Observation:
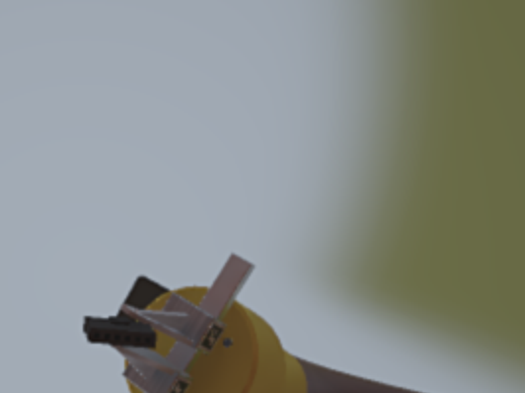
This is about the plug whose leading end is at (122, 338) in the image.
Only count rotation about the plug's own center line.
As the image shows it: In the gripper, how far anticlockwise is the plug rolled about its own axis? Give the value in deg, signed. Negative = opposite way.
+25.8

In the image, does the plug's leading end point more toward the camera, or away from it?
toward

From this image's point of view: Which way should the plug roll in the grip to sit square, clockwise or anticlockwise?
clockwise

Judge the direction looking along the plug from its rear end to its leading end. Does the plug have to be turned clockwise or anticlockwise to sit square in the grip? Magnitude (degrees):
anticlockwise, 25.8°

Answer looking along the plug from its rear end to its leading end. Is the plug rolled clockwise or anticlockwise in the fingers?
clockwise
